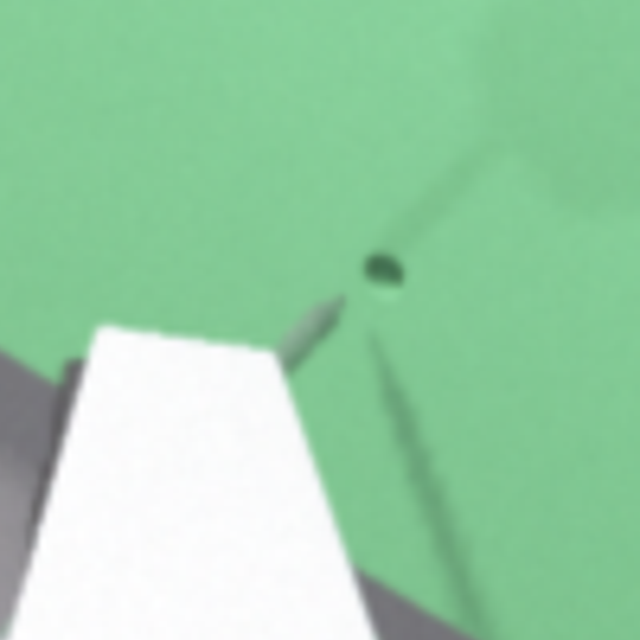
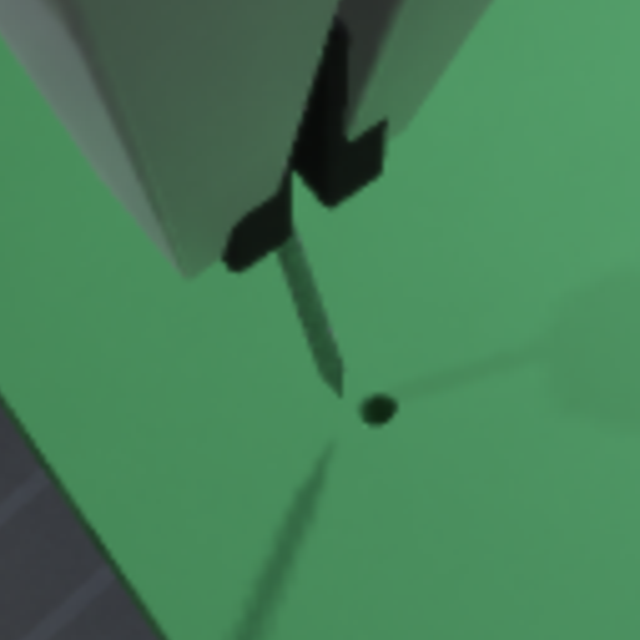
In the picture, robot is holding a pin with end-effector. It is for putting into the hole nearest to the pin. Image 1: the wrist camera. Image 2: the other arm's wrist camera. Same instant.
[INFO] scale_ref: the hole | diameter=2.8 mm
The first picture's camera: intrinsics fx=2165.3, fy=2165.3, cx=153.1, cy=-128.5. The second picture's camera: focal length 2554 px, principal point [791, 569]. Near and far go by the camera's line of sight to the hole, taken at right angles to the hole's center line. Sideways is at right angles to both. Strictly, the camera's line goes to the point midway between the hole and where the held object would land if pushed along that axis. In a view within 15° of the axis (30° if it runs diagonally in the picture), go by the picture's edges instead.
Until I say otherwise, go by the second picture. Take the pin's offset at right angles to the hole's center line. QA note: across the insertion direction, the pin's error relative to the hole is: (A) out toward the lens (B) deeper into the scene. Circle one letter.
B

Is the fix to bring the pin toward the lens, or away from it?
Toward the lens, 0.9 mm.

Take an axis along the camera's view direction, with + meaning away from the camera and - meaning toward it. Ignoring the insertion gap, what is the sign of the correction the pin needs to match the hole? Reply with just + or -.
-

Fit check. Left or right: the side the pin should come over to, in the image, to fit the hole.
Right

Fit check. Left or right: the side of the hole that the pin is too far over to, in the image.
Left

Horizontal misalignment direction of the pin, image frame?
left

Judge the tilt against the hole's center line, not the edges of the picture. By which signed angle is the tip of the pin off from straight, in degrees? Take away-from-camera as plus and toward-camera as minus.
-4.8°
